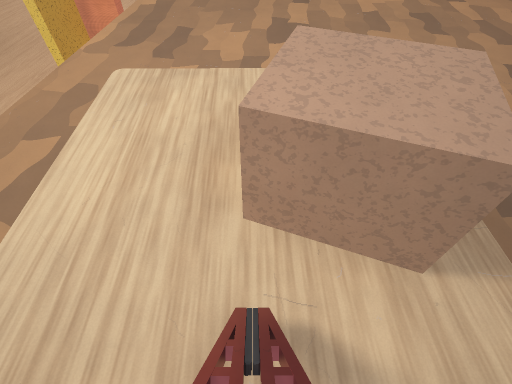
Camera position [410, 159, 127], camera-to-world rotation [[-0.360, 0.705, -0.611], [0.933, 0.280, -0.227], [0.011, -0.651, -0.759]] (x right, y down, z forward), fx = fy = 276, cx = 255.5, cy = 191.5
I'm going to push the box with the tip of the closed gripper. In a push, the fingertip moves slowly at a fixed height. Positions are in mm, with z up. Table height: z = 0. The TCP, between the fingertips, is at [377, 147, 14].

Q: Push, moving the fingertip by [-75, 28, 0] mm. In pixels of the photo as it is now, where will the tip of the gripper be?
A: [353, 195]

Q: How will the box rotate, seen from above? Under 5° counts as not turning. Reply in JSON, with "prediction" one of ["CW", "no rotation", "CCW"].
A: {"prediction": "CCW"}

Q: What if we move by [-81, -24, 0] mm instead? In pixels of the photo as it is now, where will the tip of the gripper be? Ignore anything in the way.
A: [264, 163]

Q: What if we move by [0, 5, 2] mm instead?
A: [265, 316]
